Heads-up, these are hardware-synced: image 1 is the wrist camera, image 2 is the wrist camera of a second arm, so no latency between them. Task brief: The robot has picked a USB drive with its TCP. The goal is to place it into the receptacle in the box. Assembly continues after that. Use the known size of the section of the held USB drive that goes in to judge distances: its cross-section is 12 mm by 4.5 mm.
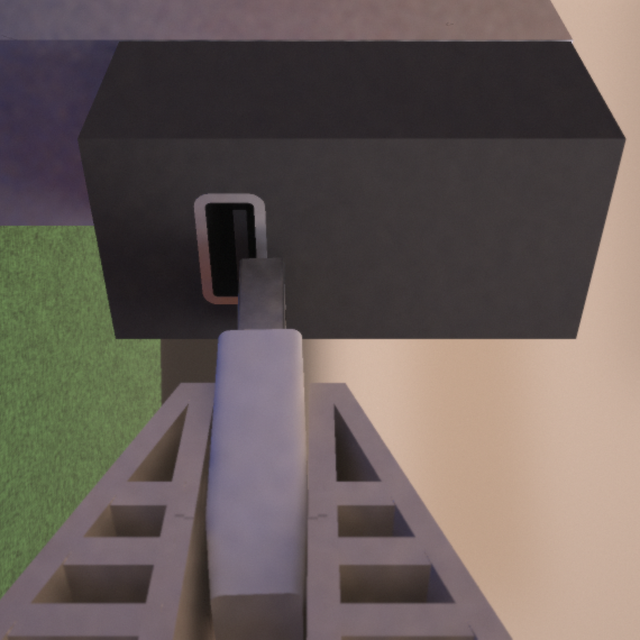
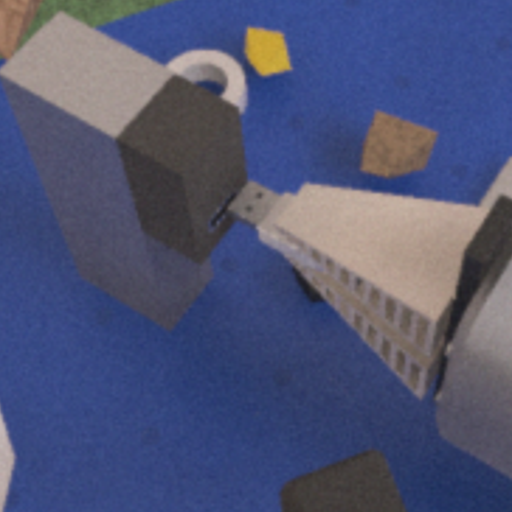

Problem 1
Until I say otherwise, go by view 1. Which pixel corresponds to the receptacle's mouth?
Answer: (232, 251)

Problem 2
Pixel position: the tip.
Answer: (264, 301)

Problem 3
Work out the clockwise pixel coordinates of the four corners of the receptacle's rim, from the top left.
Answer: (204, 202), (253, 202), (258, 296), (213, 296)

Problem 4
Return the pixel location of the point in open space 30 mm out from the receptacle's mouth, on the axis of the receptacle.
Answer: (203, 490)

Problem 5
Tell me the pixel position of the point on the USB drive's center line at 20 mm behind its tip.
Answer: (262, 452)

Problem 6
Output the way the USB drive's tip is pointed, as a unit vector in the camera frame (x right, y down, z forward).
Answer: [-0.04, -0.60, 0.80]

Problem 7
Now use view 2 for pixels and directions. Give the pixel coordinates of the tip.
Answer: (239, 197)

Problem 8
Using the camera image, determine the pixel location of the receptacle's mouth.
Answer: (223, 209)

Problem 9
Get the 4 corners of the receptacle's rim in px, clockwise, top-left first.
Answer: (235, 190), (236, 199), (212, 229), (210, 221)

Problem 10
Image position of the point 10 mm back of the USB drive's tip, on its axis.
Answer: (266, 212)

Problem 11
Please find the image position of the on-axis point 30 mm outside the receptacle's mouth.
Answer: (307, 257)

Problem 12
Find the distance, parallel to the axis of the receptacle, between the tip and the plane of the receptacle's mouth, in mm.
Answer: 2.7 mm

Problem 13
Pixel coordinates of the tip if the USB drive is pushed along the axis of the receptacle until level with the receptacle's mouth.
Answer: (231, 193)

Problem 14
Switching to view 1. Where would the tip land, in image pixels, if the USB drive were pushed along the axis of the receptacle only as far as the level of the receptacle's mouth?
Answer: (265, 284)

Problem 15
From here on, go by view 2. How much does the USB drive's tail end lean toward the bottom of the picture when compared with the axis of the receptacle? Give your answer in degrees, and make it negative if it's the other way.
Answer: -1

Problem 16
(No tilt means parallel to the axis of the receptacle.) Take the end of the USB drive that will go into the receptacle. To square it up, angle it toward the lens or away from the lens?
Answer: Toward the lens

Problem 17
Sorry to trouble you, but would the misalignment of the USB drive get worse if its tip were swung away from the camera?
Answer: Yes

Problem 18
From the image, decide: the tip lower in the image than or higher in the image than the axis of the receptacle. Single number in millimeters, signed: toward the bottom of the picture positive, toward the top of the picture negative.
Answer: -5.5
